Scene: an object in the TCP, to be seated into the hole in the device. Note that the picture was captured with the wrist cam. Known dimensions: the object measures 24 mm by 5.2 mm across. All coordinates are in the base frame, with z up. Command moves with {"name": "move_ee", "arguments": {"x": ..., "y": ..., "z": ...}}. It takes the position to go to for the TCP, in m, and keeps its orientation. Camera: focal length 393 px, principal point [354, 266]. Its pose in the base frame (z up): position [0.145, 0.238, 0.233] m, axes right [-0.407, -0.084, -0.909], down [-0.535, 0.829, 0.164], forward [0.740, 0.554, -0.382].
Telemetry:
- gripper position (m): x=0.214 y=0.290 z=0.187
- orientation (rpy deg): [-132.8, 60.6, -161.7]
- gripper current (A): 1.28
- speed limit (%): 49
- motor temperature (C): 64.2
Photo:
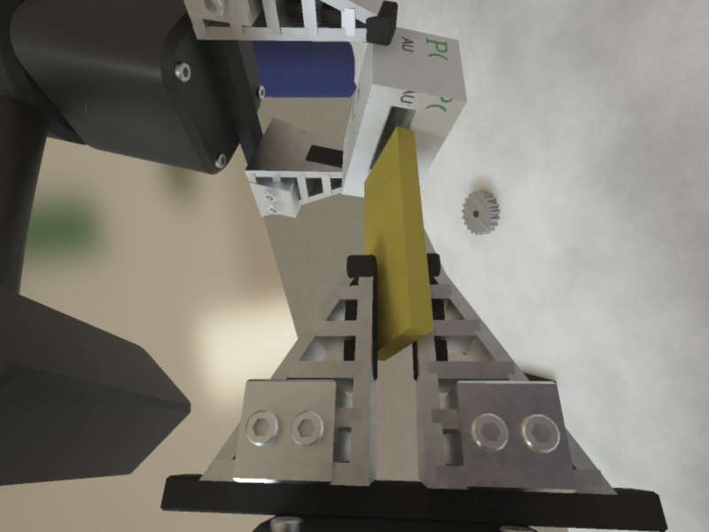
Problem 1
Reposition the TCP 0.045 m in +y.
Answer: {"name": "move_ee", "arguments": {"x": 0.214, "y": 0.335, "z": 0.187}}
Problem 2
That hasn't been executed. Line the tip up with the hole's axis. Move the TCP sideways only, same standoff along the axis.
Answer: {"name": "move_ee", "arguments": {"x": 0.212, "y": 0.286, "z": 0.187}}
